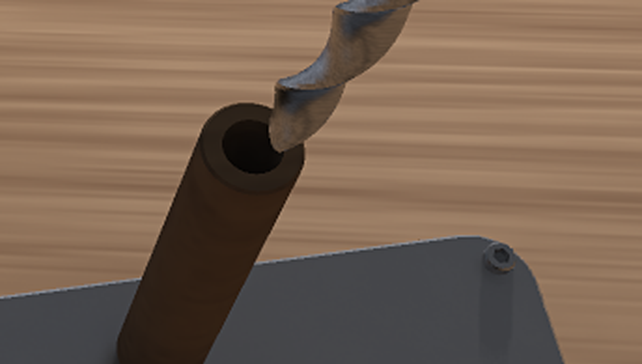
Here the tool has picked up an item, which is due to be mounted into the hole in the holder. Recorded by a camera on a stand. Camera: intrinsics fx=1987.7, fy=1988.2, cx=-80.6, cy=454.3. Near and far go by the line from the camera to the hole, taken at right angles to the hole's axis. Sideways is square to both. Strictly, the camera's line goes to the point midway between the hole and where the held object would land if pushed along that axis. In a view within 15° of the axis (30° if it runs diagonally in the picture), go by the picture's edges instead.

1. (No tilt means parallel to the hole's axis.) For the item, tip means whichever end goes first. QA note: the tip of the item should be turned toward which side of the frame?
Right

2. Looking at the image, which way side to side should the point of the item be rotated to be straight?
Right

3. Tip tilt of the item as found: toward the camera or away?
As found, the tip is tilted 6° away from the camera.

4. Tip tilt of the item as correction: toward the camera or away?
As correction, the tip should be tilted 6° toward the camera.

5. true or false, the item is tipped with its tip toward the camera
false

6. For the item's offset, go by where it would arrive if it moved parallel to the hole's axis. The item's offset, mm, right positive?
2 mm

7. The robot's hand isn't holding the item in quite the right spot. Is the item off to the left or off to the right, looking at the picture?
It's off to the right.

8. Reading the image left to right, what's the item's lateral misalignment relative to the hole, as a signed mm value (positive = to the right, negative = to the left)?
+2 mm

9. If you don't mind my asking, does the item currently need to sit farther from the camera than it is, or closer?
farther
